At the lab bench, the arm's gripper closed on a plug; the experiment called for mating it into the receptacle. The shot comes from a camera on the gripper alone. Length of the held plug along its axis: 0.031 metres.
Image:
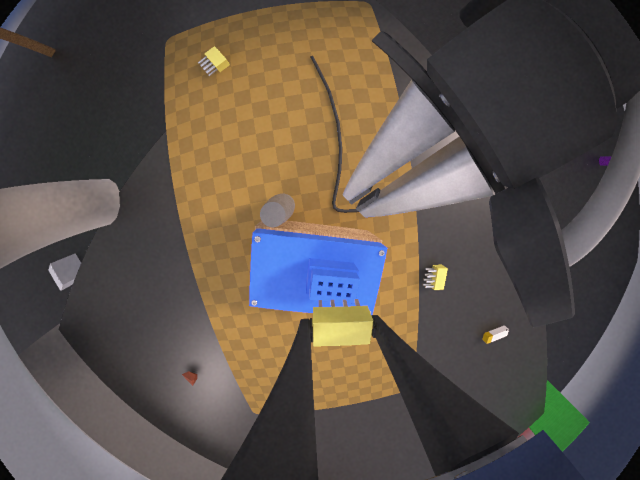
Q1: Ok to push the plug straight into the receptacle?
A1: No. Tilt the plug's back end 4° right, pivoting on its leading end. Twist it 8° clockwise, as seen from its back end. Shift the plug 1.0 mm right and 3.6 mm away from the camera. Then guide it straight in.
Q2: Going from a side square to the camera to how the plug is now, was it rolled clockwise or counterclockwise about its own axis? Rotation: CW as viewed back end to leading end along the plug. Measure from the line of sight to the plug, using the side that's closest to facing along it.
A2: Clockwise
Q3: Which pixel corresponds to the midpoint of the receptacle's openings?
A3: (334, 289)
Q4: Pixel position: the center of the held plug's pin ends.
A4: (338, 306)
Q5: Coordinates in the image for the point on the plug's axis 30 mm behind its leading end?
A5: (342, 333)
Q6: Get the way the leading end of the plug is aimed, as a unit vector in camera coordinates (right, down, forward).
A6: [0.00, -0.28, 0.96]
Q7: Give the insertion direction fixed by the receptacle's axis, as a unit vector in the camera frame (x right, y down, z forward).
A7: [-0.05, -0.23, 0.97]
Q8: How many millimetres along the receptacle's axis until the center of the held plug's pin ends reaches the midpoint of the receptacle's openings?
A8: 33.7 mm
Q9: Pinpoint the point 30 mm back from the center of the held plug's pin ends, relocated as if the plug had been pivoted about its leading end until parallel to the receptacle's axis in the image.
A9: (345, 331)
